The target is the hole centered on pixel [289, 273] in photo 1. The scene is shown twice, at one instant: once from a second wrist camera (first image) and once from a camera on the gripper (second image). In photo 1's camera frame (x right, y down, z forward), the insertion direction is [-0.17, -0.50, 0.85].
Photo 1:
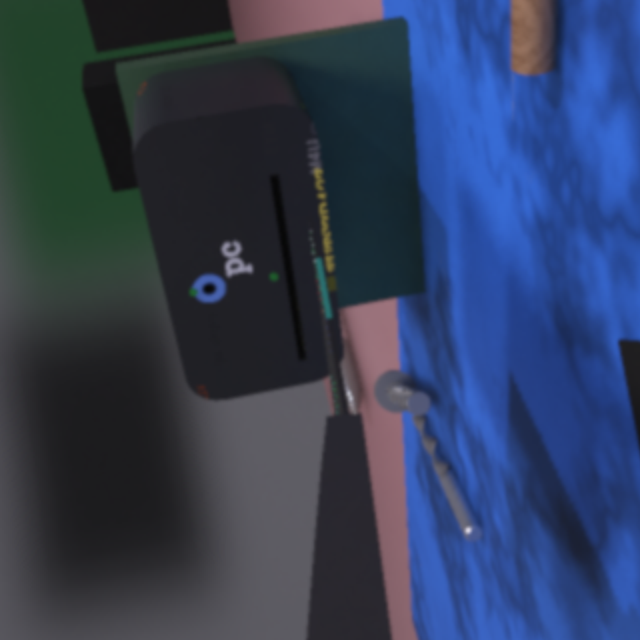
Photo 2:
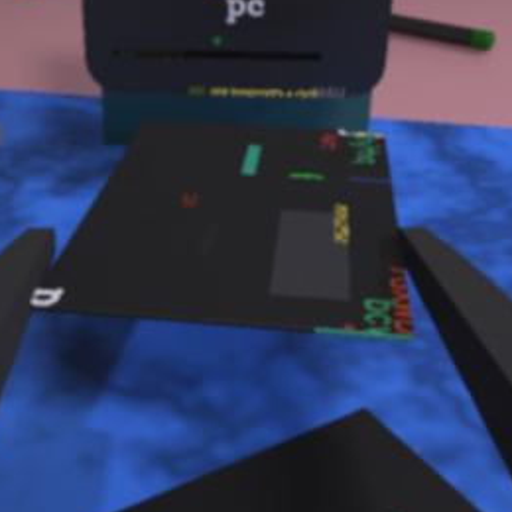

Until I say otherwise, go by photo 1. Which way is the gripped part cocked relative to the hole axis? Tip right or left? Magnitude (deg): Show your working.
Tip at [324, 325]
20 mm back along its center line: [336, 393]
If it were straight, that would be at [343, 385]
The difference has a component of 8.7 px left
At about 5.36 px/mm, that's 8.7 / 5.36 = 1.6 mm
Its tail end leans asin(1.6 / 20) = 5° that way, so its tip points right
Answer: Right, 5 degrees
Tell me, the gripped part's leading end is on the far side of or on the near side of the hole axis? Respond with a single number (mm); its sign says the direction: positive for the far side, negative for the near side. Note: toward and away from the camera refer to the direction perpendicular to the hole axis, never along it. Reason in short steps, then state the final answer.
Photo 1: tip at [324, 325], hole at [289, 273]
Photo 2: tip at [263, 127], hole at [216, 55]
Let g be the gap along the axis, d the offset away from photo 1's camera, and s the offset to the right in photo 1
s ≈ 4.4 mm
In photo 1 it looks 12.2 mm out along the axis: 0.53 g + 0.85 d - 0.02 s = 12.2
In photo 2 it looks 12.5 mm across the axis (right is positive): -0.97 d + 0.22 s = 12.5
Solving: g = 42.3 mm, d = -11.9 mm
Answer: -11.9
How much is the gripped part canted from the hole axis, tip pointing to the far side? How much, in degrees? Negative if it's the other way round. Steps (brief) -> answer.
If it were straight, the gripped part would be seen about 36° from end-on
It's seen about 40° from end-on
Its tail end leans 40 - 36 = 4° to the far side, so its tip points to the near side
Answer: -4
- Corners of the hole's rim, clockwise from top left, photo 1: [269, 176], [278, 174], [307, 359], [298, 361]
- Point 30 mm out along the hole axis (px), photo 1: [308, 341]
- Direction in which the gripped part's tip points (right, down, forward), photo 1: [-0.11, -0.58, 0.81]
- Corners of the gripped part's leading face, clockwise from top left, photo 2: [151, 119], [378, 131], [377, 135], [152, 123]
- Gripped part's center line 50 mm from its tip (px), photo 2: [241, 217]
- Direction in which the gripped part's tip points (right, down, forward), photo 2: [0.14, -0.39, 0.91]
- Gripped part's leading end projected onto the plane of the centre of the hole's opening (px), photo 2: [262, 66]
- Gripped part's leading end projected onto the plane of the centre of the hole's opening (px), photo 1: [295, 229]
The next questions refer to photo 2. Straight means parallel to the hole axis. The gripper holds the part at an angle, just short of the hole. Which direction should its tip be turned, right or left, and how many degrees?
Left, 5 degrees
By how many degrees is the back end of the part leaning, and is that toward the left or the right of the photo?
5°, toward the left.
